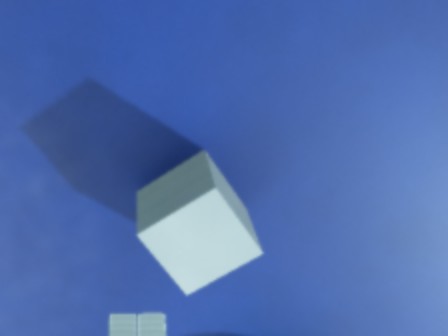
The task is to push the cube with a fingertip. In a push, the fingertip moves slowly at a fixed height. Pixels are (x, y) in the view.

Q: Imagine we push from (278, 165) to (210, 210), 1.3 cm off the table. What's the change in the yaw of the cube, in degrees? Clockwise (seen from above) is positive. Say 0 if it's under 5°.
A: 0
